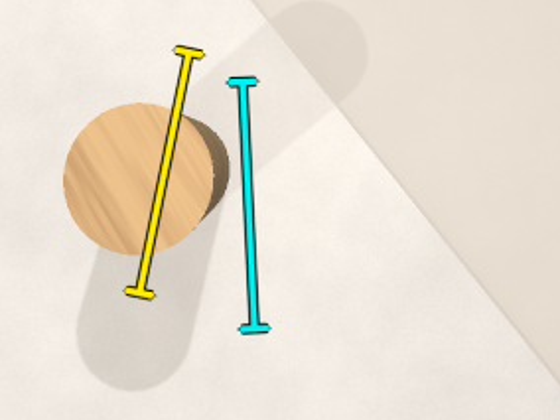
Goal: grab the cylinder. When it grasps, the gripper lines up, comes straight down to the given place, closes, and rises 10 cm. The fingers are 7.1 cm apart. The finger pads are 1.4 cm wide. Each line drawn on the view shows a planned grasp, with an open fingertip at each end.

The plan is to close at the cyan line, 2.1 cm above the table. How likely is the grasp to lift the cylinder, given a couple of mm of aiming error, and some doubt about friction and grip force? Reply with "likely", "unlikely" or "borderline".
unlikely
